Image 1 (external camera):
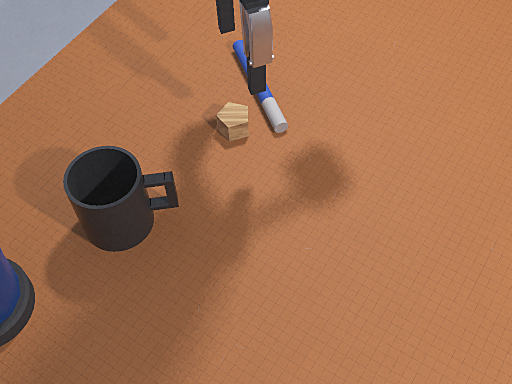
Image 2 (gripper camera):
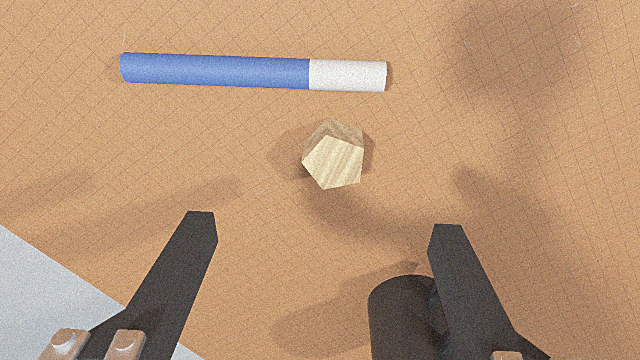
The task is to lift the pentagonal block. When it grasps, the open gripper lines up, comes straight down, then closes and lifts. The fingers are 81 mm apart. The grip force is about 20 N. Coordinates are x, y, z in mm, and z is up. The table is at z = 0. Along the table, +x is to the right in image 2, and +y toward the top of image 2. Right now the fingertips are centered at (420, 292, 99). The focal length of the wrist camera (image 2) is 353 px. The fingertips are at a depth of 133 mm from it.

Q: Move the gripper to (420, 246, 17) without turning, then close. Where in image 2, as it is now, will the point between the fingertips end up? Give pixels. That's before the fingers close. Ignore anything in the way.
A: (327, 200)

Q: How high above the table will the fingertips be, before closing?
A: 17 mm

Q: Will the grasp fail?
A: Yes
